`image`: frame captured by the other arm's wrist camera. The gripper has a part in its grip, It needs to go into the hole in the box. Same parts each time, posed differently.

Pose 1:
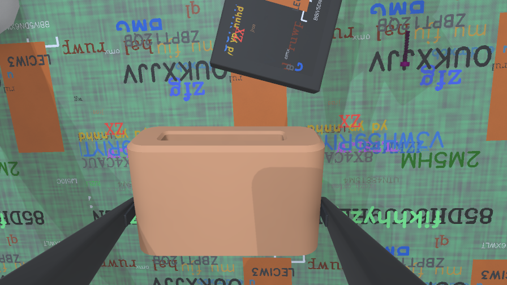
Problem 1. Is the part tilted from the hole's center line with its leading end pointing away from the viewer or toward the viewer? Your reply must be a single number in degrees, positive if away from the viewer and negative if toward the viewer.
-17.9

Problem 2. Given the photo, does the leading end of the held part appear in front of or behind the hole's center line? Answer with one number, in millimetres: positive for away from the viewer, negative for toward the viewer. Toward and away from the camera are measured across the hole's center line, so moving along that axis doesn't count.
16.2

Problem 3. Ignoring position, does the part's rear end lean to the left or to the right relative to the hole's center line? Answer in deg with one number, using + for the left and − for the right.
-14.3

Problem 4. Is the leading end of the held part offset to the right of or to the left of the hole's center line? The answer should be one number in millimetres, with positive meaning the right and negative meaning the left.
16.5

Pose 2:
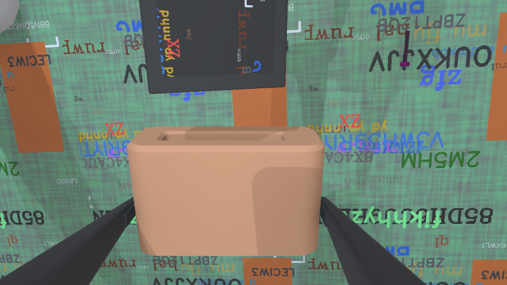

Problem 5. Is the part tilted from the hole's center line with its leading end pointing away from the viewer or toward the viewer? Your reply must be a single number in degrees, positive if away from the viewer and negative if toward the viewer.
0.0

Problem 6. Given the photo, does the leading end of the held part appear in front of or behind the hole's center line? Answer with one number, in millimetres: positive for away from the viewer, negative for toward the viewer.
-8.1

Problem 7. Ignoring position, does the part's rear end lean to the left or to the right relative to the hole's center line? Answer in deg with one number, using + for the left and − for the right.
0.0

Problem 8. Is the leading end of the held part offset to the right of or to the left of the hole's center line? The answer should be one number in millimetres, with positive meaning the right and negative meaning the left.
-0.9

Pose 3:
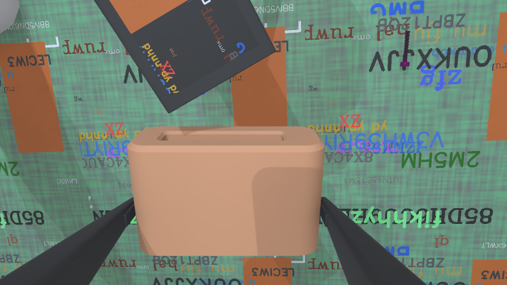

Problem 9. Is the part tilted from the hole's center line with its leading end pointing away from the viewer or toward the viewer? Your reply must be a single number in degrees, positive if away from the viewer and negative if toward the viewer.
-3.0

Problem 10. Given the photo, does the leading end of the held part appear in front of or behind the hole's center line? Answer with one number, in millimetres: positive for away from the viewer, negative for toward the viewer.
4.0

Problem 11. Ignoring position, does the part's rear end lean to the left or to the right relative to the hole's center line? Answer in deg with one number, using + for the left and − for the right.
28.9

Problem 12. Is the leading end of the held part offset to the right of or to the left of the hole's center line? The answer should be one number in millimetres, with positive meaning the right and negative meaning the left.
0.2

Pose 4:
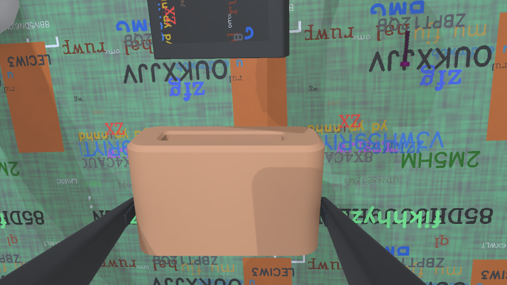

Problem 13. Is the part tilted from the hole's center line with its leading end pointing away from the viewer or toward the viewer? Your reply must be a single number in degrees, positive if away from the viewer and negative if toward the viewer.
-1.0

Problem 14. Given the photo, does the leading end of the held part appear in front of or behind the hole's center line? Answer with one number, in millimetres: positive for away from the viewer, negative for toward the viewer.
-7.4

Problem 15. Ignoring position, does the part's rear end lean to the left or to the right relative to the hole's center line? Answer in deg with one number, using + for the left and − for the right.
2.0

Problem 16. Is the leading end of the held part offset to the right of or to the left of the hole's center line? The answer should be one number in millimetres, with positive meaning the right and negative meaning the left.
-0.2

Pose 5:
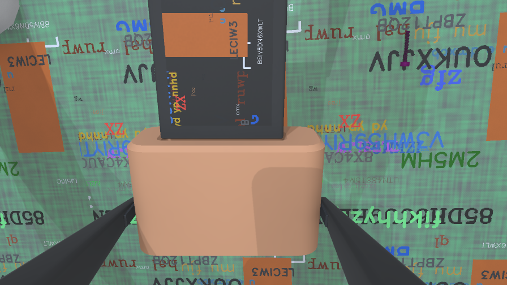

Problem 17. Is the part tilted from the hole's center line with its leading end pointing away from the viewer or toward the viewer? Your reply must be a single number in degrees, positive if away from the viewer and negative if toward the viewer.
0.0

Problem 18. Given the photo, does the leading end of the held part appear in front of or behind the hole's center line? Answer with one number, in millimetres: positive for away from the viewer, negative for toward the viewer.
0.0

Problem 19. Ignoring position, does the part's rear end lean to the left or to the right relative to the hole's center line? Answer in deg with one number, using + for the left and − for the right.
0.0

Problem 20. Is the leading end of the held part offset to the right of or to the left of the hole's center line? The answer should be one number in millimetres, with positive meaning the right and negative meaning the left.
0.0

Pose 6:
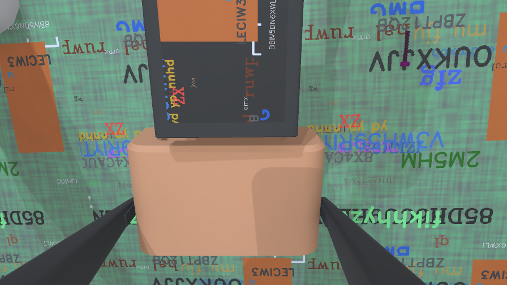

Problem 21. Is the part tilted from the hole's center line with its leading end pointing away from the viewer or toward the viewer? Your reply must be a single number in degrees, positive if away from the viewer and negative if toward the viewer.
0.0

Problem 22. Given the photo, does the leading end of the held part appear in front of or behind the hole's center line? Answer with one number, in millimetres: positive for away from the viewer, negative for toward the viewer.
-16.3

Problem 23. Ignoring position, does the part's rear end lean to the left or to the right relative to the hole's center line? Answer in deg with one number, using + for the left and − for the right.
0.0

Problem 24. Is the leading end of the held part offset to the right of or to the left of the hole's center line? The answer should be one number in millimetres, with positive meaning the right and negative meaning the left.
1.6
